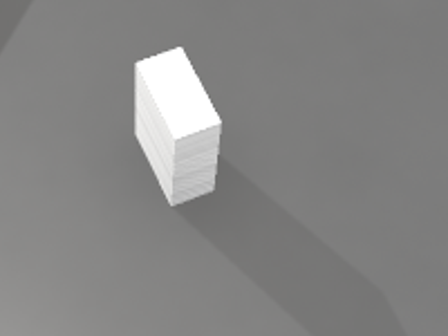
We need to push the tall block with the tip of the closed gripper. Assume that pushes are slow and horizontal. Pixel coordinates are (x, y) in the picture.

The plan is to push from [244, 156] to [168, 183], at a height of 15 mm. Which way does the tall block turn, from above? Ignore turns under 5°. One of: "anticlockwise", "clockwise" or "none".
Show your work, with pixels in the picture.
In the picture, it goes mostly left.
The center of mass is at [176, 128]. Projected to the push's height, it's at [175, 146].
The push's line passes below the center of mass.
Pushing left, below the center of mass, turns it clockwise.
Answer: clockwise
